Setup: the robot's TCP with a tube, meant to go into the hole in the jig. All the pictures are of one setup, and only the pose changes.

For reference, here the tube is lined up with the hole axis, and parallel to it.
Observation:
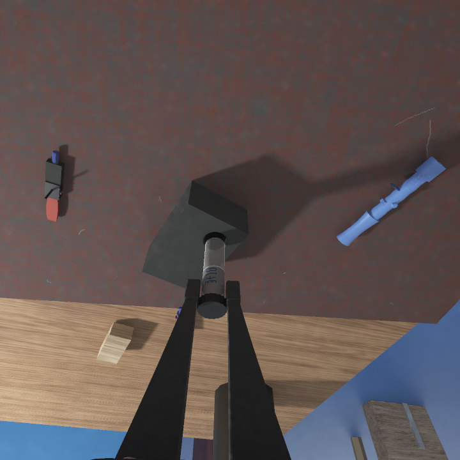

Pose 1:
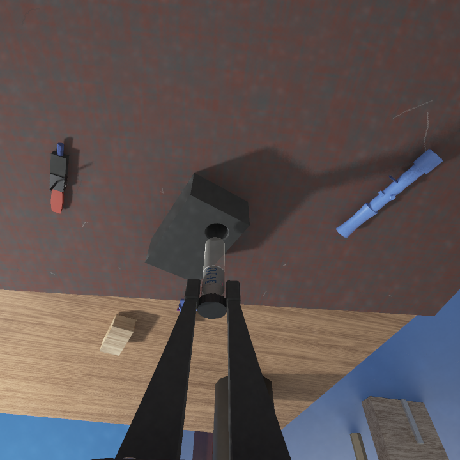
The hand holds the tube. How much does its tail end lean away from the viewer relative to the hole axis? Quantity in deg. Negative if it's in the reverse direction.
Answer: 0
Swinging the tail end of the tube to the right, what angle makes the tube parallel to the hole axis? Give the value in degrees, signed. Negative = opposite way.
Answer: 0
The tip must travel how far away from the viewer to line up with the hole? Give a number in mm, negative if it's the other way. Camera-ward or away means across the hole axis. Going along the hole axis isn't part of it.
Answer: -1.4
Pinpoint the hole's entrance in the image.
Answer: (217, 232)
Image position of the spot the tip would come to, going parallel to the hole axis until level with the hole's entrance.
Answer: (215, 234)
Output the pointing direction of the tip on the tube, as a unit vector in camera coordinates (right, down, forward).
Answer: [0.01, -0.66, 0.75]

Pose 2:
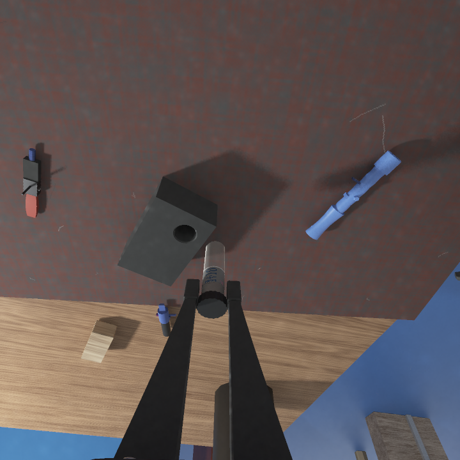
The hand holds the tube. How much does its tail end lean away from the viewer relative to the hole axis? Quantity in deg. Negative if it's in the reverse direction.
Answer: -3
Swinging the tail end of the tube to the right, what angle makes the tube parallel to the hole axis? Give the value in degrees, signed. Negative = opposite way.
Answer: 1
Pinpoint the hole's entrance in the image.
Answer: (185, 234)
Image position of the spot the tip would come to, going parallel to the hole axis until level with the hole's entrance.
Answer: (216, 236)
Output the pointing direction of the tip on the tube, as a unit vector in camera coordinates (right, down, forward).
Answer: [0.01, -0.58, 0.82]

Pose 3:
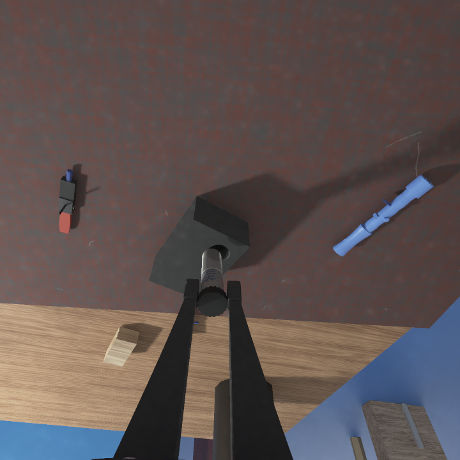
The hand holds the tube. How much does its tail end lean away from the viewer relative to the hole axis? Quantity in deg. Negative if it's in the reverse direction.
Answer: -16
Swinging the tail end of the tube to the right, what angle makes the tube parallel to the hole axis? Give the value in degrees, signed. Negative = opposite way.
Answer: -2
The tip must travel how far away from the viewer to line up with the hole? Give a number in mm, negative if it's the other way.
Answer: 5.3
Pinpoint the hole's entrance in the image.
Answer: (218, 253)
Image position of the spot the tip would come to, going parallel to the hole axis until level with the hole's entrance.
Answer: (212, 247)
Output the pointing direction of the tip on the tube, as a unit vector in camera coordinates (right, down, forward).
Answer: [-0.05, -0.42, 0.91]

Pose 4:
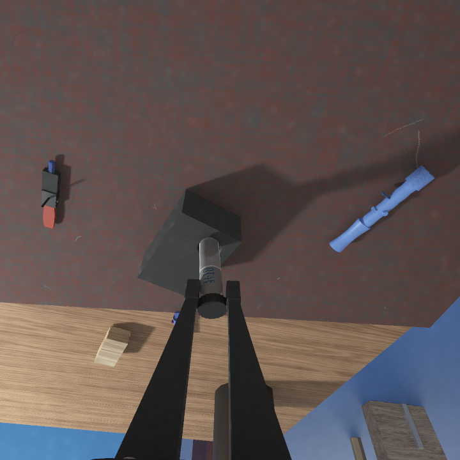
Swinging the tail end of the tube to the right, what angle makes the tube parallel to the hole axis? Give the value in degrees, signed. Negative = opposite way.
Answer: -5
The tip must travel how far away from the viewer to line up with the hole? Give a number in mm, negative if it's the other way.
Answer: 6.0
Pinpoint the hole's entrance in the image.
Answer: (209, 248)
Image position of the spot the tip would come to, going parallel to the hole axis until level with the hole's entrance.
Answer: (209, 241)
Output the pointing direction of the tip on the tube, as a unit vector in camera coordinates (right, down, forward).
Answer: [-0.08, -0.65, 0.75]

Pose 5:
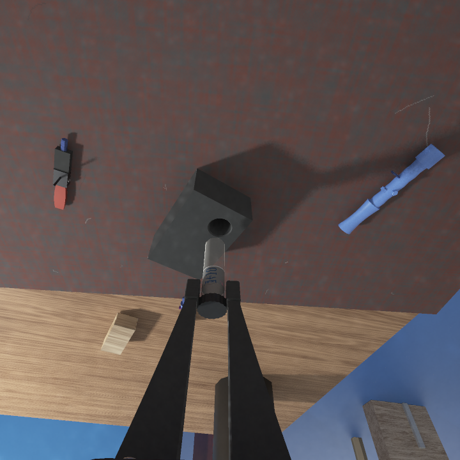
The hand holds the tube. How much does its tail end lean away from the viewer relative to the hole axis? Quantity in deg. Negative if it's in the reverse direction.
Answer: 0
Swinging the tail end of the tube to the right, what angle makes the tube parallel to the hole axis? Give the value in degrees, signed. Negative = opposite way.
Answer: 0
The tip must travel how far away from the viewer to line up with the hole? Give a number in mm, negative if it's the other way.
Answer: -4.0
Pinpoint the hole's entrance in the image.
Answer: (219, 227)
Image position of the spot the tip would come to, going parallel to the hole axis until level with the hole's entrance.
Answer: (215, 232)
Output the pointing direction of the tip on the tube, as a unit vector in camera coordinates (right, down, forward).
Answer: [0.00, -0.65, 0.76]

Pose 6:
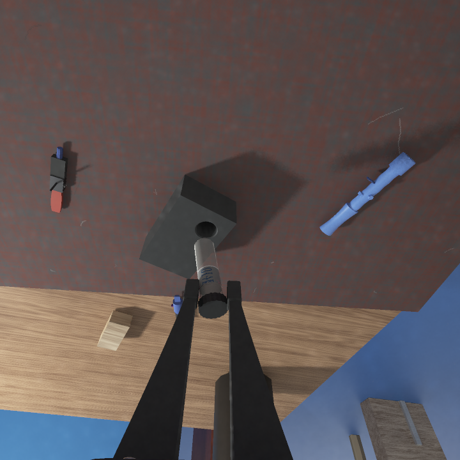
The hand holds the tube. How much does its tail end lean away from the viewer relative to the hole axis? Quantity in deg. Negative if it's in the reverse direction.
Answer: -1
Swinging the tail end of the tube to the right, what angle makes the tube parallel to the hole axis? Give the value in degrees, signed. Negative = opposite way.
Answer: -9
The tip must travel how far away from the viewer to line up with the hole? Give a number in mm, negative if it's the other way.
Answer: 5.7
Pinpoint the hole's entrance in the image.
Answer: (206, 230)
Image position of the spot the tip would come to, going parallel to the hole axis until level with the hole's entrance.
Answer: (205, 223)
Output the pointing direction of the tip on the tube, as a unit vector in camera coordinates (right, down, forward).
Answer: [-0.16, -0.64, 0.75]
